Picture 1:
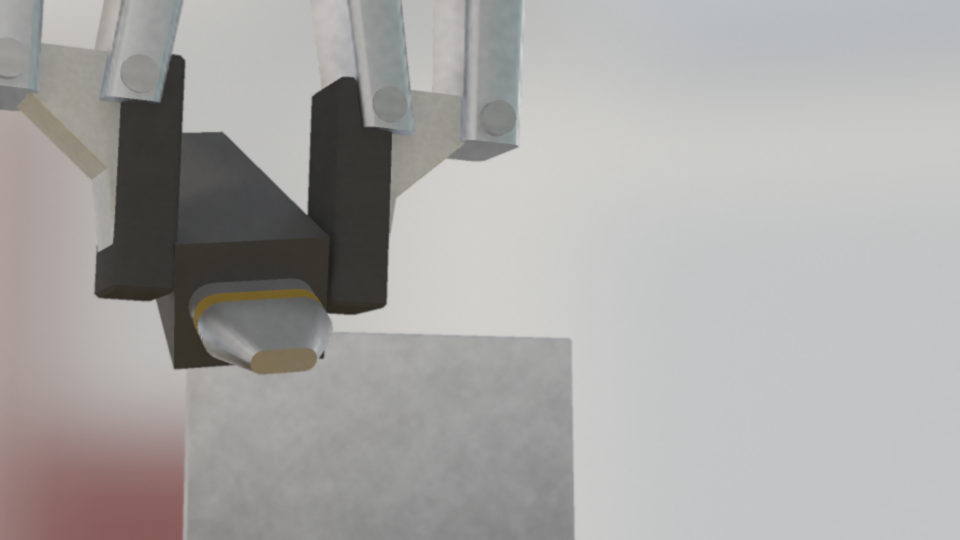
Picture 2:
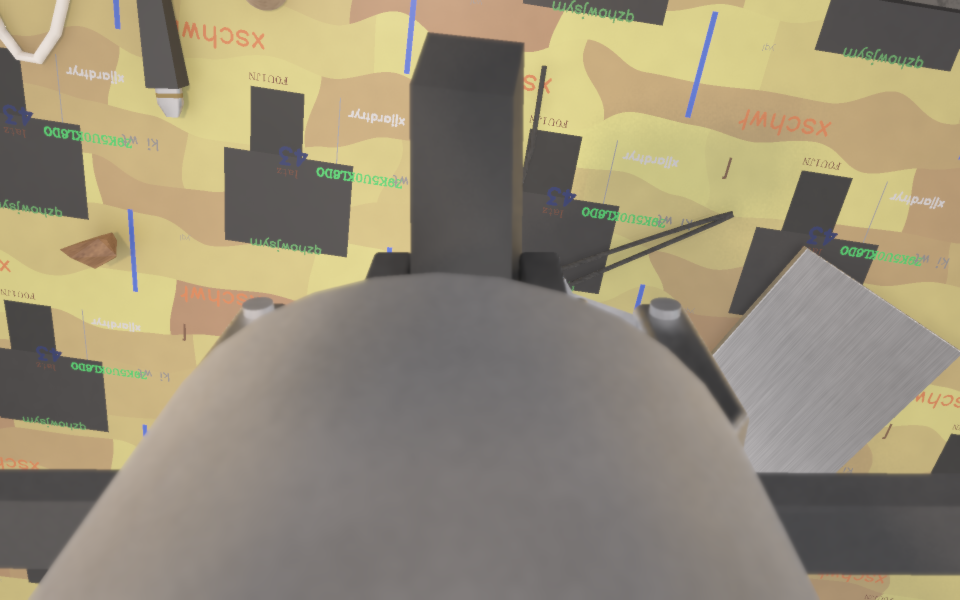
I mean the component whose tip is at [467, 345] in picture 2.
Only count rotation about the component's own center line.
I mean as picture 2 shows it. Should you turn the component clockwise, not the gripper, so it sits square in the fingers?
No
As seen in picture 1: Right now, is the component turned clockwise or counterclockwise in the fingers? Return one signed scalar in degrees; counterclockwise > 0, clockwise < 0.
8
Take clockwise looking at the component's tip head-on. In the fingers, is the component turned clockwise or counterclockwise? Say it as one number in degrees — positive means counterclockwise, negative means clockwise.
8
